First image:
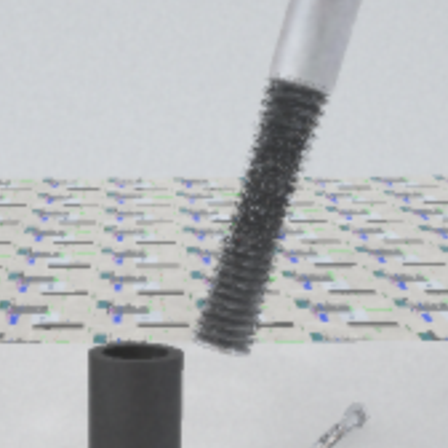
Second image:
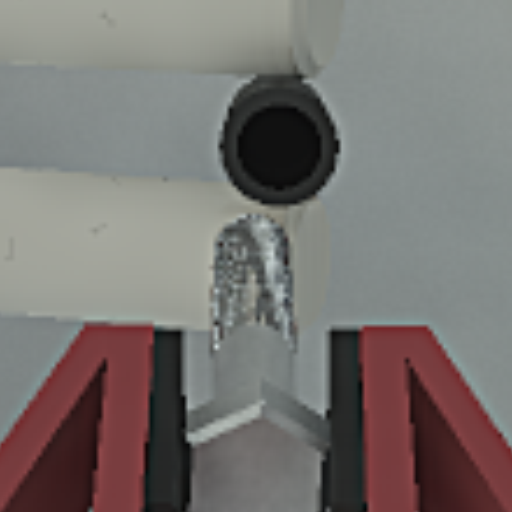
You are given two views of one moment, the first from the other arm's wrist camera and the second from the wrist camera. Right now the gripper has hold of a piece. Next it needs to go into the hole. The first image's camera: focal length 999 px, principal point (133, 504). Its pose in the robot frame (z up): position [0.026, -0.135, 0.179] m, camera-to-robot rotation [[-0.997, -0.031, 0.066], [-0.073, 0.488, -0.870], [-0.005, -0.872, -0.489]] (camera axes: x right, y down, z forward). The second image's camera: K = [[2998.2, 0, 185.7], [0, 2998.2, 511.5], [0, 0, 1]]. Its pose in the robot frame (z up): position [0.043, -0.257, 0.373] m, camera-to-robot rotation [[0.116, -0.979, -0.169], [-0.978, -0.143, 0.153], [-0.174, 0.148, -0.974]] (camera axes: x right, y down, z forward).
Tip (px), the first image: (219, 347)
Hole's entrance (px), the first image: (135, 352)
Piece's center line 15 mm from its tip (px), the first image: (269, 183)
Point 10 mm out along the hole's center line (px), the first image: (136, 243)
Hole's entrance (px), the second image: (279, 147)
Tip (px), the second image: (252, 249)
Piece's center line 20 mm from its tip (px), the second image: (253, 345)
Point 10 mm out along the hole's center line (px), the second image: (280, 154)
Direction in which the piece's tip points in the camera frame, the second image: [0.01, -0.42, 0.91]
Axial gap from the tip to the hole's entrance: 0.9 mm
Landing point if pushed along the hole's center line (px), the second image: (252, 248)
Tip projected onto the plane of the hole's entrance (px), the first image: (219, 356)
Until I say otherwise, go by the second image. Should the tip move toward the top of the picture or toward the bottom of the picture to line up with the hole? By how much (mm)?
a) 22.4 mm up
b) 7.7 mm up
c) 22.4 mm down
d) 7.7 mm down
b
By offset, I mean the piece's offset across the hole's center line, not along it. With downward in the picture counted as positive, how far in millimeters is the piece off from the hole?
+7.7 mm
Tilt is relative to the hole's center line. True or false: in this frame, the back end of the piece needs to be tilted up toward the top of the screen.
True
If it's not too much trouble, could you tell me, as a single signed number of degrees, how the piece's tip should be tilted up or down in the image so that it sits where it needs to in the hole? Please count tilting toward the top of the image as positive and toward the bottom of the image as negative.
-15°
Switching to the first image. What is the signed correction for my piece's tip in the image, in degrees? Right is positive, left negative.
15°
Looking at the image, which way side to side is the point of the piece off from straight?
Left
